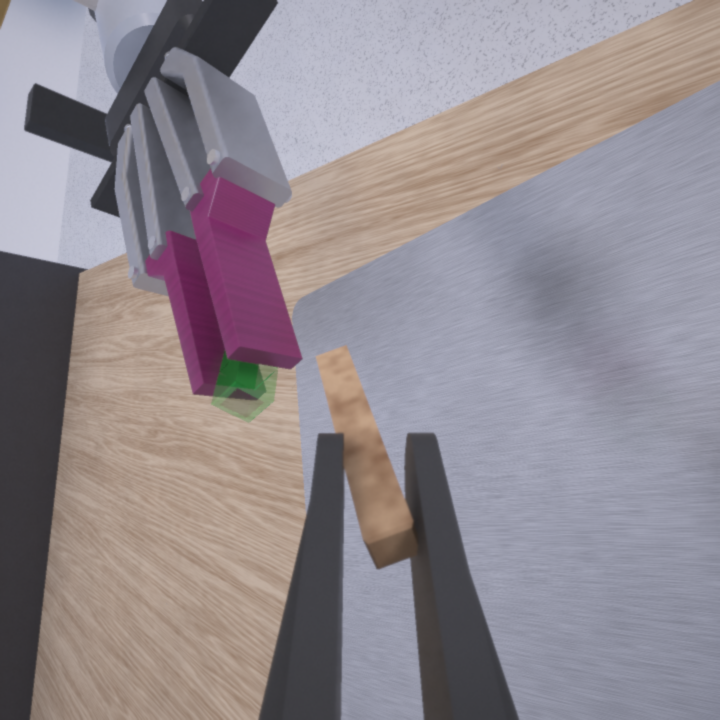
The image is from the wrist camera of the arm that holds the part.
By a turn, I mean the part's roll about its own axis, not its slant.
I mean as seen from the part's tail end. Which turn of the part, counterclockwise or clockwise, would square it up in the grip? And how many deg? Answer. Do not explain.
17° clockwise
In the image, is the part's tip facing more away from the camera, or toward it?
Away
